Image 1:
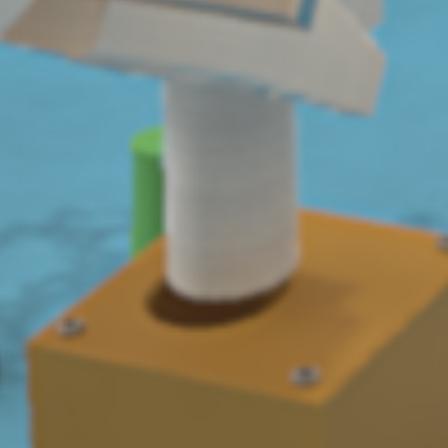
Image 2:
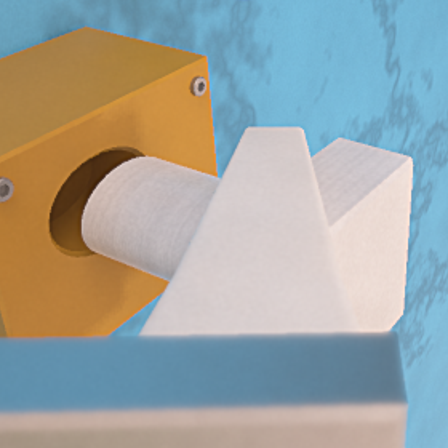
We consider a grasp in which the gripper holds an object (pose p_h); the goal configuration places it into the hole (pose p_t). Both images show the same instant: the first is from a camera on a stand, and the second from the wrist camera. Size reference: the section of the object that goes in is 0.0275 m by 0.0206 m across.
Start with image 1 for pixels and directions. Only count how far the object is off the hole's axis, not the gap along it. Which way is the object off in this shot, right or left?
It's off to the right.
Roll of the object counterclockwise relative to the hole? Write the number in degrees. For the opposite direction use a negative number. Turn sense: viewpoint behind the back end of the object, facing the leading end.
-1
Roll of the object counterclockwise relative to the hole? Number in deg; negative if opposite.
-1
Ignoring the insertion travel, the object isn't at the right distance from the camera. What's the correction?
Bring it closer to the camera.
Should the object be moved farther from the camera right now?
No
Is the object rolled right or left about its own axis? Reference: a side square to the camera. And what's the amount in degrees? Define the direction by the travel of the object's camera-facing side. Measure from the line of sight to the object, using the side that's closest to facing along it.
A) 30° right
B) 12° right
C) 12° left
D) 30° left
D
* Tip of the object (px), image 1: (234, 265)
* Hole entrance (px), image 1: (216, 291)
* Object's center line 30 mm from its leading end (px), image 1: (230, 103)
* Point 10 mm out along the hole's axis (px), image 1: (215, 238)
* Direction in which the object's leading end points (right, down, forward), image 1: [0.00, 0.94, 0.34]
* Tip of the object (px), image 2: (129, 204)
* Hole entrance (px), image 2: (104, 201)
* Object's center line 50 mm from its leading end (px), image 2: (324, 274)
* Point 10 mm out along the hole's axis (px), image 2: (139, 213)
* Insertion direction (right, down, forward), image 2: [-0.88, -0.27, 0.40]
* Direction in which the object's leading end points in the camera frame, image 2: [-0.88, -0.27, 0.40]
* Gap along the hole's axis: 3.6 mm
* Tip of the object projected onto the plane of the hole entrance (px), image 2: (117, 200)
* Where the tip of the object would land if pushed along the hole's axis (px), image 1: (234, 284)
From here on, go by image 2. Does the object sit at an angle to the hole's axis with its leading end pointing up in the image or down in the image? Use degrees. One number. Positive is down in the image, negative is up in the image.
0
